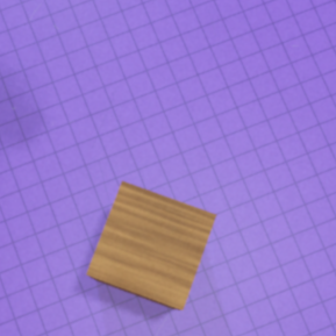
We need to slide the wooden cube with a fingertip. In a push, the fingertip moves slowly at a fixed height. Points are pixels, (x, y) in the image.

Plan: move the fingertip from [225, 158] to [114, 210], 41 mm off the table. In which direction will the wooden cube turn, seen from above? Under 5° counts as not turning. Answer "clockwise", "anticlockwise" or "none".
anticlockwise
